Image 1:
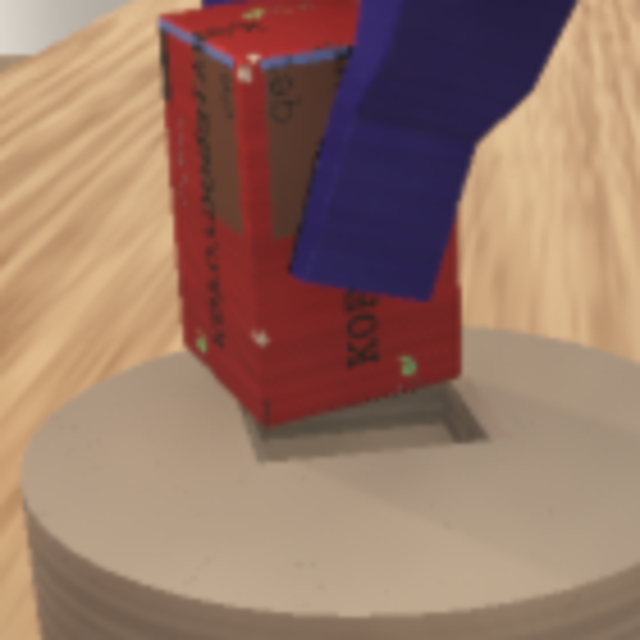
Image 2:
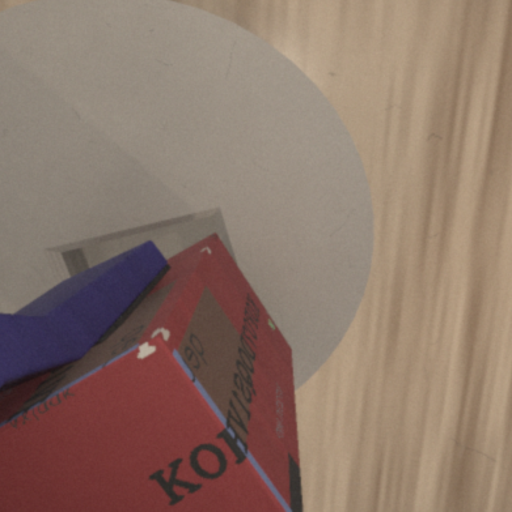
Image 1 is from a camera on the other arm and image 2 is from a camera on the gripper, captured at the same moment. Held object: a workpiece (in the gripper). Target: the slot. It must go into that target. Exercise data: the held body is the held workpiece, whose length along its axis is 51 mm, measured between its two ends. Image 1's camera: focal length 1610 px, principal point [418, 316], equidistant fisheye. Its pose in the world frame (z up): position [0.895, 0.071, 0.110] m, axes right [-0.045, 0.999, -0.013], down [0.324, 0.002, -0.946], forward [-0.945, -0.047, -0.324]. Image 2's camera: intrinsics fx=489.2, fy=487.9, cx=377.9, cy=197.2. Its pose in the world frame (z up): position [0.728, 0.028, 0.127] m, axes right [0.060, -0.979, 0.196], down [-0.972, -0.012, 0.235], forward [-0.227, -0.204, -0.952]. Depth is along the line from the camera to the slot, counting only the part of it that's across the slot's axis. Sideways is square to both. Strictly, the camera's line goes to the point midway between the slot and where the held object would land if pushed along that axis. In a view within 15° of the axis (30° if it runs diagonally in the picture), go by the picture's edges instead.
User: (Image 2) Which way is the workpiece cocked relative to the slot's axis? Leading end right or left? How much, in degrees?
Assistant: Right, 2°

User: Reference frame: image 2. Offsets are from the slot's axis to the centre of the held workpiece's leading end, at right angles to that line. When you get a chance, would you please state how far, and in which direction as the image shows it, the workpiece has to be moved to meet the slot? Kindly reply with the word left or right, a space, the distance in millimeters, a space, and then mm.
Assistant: left 7.6 mm

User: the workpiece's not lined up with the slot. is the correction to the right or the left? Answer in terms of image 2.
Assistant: to the left

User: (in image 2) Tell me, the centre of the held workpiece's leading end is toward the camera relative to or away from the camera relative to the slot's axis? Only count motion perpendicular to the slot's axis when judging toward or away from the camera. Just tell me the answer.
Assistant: Away

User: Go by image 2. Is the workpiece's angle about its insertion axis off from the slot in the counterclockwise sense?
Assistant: Yes.

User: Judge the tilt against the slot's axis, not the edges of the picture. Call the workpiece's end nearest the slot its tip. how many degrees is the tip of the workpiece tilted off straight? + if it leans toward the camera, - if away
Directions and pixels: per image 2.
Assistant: -5°

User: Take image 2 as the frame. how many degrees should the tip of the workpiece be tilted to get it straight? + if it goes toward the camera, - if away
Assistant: +5°
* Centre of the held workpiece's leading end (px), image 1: [318, 362]
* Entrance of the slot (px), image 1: [362, 403]
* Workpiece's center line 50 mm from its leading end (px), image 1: [302, 29]
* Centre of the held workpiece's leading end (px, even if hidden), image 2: [190, 329]
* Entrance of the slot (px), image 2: [160, 303]
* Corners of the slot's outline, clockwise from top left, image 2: [56, 255], [213, 217], [253, 345], [110, 385]
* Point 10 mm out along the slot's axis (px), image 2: [149, 325]
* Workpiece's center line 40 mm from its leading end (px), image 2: [138, 454]
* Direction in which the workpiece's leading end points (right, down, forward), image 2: [-0.20, -0.15, 0.97]
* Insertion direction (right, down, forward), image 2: [-0.20, -0.23, 0.95]
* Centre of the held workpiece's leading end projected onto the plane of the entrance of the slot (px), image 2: [194, 318]
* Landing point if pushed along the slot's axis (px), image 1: [319, 393]
